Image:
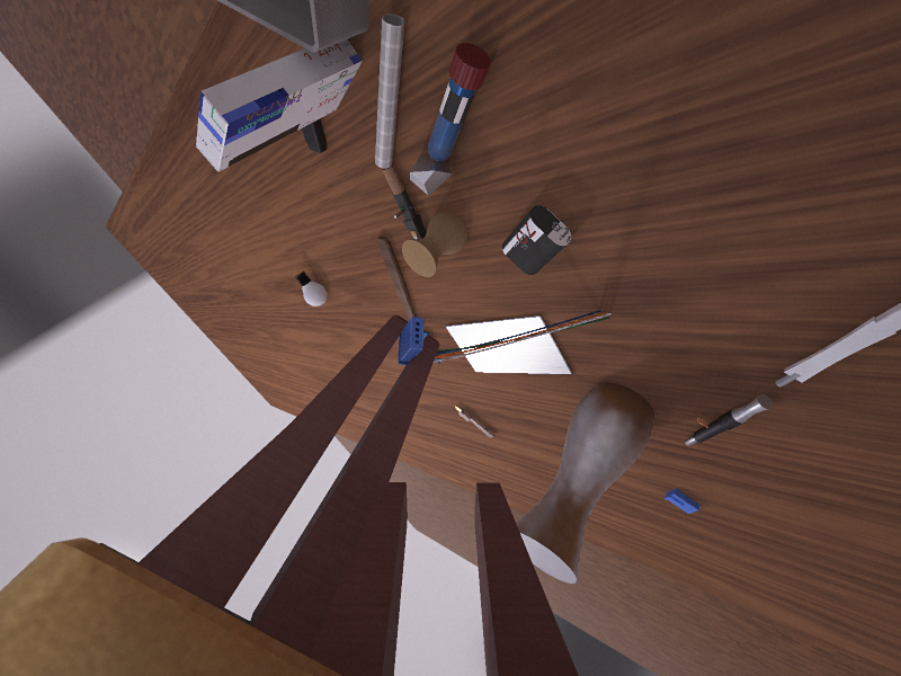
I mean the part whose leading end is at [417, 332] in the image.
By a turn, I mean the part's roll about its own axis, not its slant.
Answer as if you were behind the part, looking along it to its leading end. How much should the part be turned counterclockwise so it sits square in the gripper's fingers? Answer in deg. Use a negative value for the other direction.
28
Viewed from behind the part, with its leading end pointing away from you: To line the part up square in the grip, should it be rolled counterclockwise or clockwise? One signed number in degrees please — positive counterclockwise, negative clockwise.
28
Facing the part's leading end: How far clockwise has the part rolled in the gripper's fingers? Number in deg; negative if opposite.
-28
